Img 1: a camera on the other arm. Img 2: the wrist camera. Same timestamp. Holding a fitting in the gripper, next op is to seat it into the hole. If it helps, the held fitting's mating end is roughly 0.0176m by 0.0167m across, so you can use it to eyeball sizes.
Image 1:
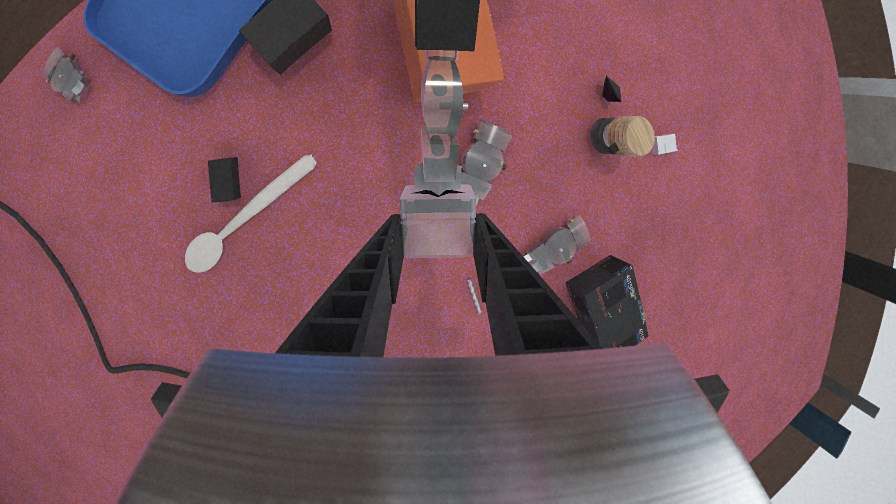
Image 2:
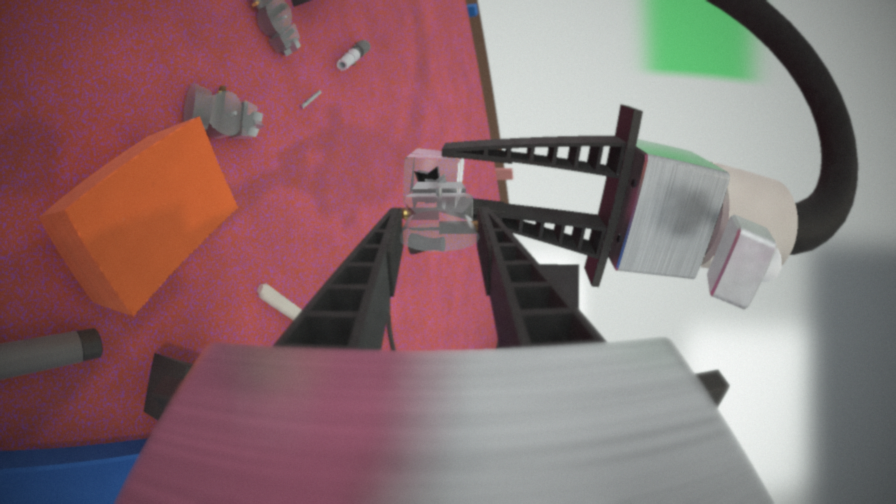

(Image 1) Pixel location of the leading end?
(437, 186)
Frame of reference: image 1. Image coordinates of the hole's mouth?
(438, 191)
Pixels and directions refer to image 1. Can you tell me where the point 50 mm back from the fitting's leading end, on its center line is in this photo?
(441, 56)
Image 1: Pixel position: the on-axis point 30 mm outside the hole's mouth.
(437, 117)
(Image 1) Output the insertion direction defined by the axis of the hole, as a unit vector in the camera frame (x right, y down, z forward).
[0.00, 0.94, 0.35]
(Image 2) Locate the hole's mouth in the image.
(429, 184)
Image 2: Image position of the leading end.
(439, 188)
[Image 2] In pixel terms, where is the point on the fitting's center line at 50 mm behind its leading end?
(439, 223)
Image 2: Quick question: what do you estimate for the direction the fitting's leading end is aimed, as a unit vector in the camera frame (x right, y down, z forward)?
[-0.04, -0.45, 0.89]
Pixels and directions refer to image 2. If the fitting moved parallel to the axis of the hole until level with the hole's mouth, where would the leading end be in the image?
(440, 186)
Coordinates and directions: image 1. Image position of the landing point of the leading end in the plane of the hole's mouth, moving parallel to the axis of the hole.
(437, 194)
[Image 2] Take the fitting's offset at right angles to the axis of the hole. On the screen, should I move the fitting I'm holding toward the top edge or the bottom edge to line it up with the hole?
top
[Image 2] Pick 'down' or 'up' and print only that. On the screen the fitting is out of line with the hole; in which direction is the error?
down
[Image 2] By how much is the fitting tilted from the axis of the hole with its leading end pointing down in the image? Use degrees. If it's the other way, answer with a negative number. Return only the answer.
0.9
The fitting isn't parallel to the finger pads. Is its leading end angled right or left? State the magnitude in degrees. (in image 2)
0.0°
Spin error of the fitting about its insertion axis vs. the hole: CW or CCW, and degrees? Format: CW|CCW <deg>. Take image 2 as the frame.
CCW 4.5
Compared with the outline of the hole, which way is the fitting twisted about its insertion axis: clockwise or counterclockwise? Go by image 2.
It's twisted counterclockwise.
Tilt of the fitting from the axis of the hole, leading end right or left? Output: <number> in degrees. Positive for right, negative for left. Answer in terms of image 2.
-11.9
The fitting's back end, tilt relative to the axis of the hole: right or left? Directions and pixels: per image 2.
right
